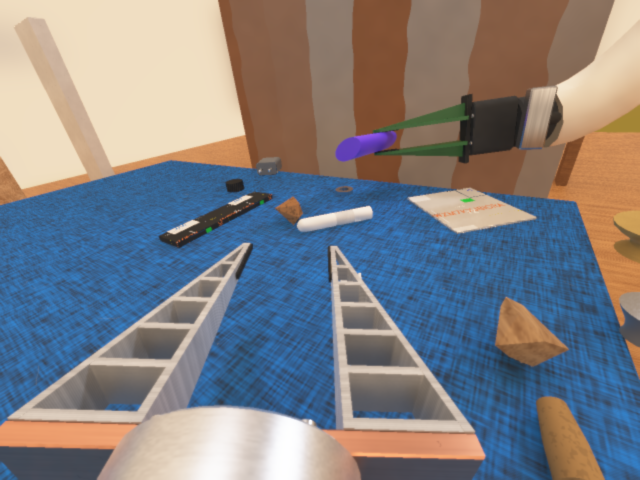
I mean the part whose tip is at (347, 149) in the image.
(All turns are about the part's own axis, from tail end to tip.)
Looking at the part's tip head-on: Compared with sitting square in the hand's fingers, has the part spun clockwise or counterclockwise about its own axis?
counterclockwise
